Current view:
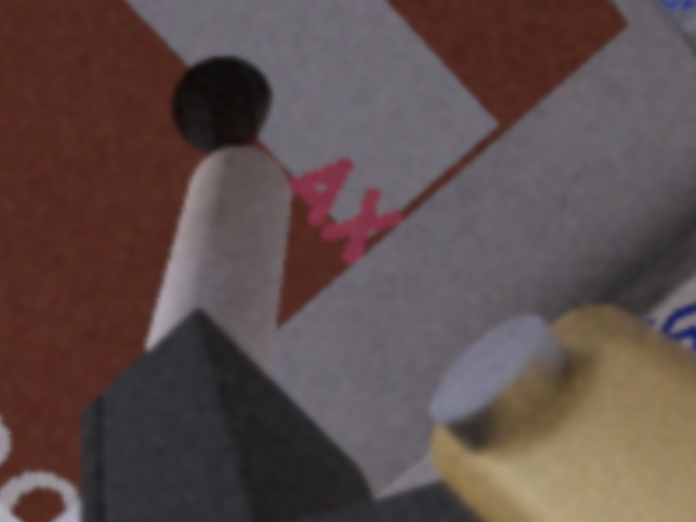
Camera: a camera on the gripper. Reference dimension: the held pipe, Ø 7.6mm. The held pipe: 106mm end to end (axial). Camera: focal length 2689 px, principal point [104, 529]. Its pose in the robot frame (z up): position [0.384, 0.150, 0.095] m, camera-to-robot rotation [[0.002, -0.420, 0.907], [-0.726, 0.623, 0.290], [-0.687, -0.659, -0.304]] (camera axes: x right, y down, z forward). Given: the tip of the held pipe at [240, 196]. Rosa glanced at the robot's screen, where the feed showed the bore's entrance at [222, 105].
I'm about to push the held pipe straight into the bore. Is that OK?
Not yet. Swing the held pipe's rear end 5 deg right and 4 deg away from the camera, pivoting on its tip. Move the held pipe 0.6 mm toward the camera. Then guide it straight in.

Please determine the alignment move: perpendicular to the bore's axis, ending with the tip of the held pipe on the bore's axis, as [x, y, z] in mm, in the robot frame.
[0.0, 0.0, 0.7]

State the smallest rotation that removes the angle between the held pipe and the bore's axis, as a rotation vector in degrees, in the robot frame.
[0, -6, 2]

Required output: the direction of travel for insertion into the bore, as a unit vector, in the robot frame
[1.00, 0.00, 0.00]

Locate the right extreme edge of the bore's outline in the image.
[273, 98]

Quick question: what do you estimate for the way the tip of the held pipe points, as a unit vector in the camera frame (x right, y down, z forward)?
[0.10, -0.36, 0.93]

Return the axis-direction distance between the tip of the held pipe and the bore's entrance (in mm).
22.3 mm

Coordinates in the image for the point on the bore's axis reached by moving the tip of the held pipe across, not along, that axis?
[234, 189]

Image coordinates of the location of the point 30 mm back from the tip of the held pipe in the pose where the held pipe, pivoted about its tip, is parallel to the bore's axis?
[260, 341]

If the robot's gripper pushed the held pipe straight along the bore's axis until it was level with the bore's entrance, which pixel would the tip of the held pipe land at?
[228, 112]

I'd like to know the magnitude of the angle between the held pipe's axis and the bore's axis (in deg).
6 deg
